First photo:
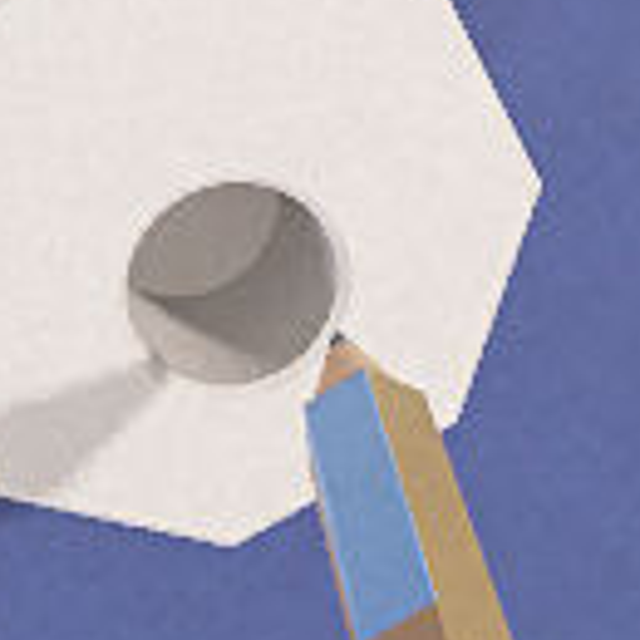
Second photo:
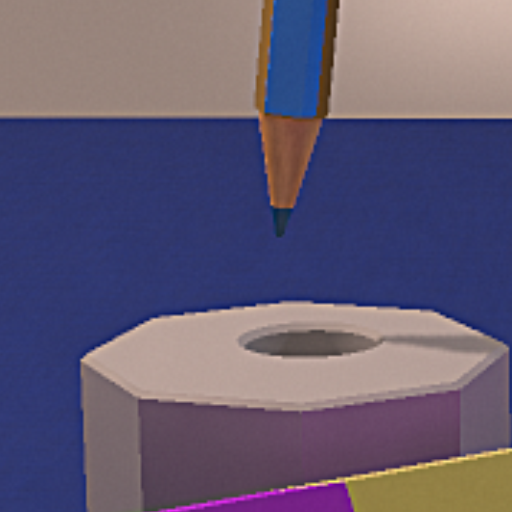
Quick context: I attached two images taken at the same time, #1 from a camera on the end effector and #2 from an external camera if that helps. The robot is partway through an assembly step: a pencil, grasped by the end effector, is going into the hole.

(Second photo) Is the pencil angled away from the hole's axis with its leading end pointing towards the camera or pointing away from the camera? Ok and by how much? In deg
3 degrees away

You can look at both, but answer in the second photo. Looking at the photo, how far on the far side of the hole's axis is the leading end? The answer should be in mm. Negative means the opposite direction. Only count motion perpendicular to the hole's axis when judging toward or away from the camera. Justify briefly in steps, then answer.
The second photo: leading end at (279, 236), hole at (310, 339)
The first photo: leading end at (338, 337), hole at (234, 289)
Let g be the gap along the axis, d the offset away from the second photo's camera, and s the offset to the right in the second photo
s ≈ -3.6 mm
In the second photo it looks 12.7 mm out along the axis: 0.97 g + 0.24 d = 12.7
In the first photo it looks 6.8 mm out along the axis: 0.39 g + 0.87 d + 0.31 s = 6.8
Solving: g = 12.2 mm, d = 3.6 mm
Answer: 3.6

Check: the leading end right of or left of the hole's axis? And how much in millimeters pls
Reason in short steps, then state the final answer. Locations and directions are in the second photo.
Leading end at (279, 236), hole at (310, 339)
Gap along the axis ≈ 12.2 mm
Pushed straight in, it lands at (281, 332)
Its miss has a component of 29.0 px left
Scale that way ≈ 8.07 px/mm
Offset = 29.0 / 8.07 = 3.6 mm
Answer: 3.6 mm left
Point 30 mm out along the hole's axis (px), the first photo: (325, 440)
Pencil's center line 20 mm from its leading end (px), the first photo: (374, 458)
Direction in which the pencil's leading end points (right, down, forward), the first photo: [-0.01, -0.39, 0.92]
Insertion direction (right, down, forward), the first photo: [-0.13, -0.34, 0.93]
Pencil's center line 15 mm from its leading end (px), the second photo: (290, 116)
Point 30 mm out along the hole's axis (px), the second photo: (305, 96)
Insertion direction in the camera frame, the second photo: [0.01, 0.97, 0.25]
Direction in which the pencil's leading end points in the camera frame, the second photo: [-0.11, 0.95, 0.29]
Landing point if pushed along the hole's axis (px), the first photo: (300, 281)

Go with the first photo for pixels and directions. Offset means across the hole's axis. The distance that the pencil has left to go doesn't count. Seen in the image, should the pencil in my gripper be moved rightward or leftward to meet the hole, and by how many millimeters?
Leftward, 5.1 mm

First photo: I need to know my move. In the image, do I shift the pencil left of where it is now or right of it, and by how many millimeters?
Left of it, 5.1 mm
